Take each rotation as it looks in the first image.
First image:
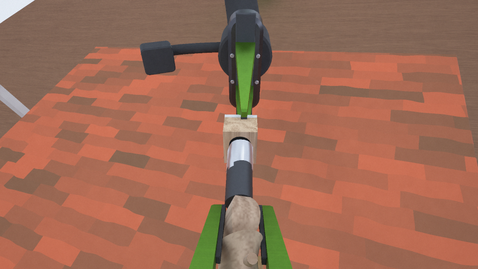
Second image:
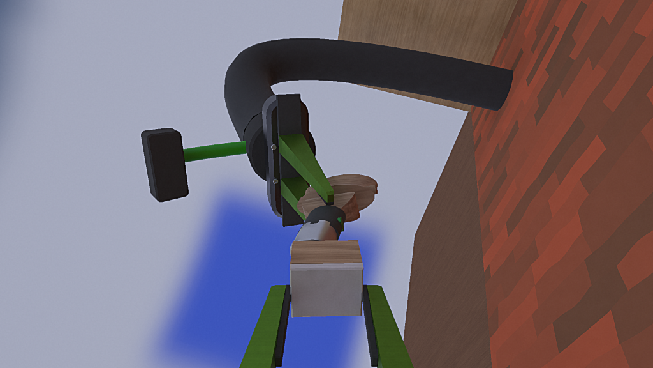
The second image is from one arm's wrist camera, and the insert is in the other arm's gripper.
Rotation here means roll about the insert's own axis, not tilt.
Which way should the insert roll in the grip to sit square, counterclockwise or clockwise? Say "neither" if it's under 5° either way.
counterclockwise

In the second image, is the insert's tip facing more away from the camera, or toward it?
toward
